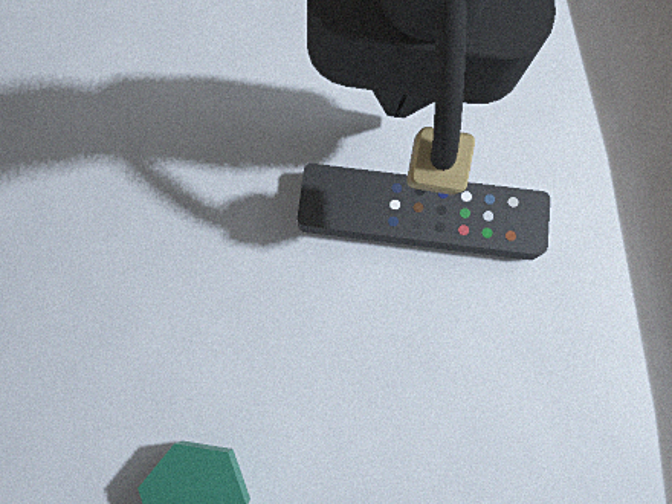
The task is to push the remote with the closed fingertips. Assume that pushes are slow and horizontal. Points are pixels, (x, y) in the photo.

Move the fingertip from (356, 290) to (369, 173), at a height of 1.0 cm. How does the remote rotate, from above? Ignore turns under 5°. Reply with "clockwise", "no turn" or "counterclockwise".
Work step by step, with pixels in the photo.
In the photo, it goes mostly up.
The center of mass is at (421, 211).
The push's line passes left of the center of mass.
Pushing up, left of the center of mass, turns it clockwise.
Answer: clockwise
